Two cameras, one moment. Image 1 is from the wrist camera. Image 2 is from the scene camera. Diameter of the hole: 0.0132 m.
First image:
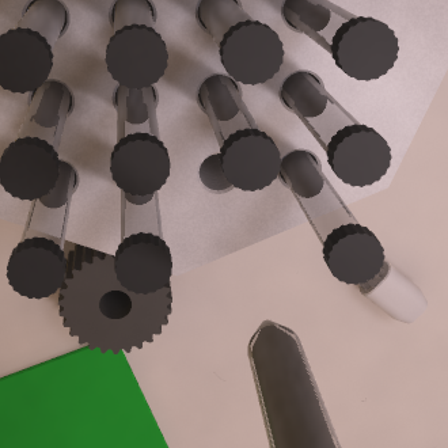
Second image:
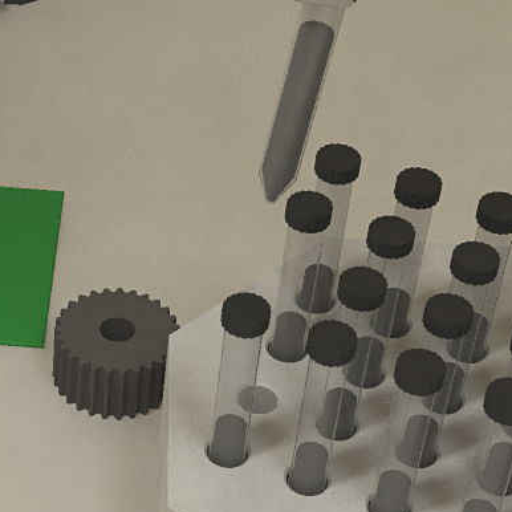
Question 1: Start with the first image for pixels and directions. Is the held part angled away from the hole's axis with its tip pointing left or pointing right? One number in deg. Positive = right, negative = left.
1

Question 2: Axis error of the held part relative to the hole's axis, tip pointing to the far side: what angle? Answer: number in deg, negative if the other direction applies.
6

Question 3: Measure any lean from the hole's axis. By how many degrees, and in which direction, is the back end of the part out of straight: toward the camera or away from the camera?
6°, toward the camera

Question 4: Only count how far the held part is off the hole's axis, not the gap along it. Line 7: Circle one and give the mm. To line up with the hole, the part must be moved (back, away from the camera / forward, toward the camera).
Forward, toward the camera, 4.9 mm
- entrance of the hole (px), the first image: (219, 173)
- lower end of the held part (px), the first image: (267, 325)
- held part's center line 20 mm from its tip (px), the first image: (282, 375)
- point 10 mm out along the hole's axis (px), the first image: (223, 185)
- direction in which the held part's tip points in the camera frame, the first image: [0.00, -0.17, 0.98]
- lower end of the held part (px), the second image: (270, 201)
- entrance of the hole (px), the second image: (258, 397)
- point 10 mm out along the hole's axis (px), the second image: (261, 375)
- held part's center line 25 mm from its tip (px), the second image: (288, 133)
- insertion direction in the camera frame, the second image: [-0.02, 0.68, 0.74]
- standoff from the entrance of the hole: 79.5 mm
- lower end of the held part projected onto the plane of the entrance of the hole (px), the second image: (243, 393)
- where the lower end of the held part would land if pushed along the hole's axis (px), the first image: (220, 187)
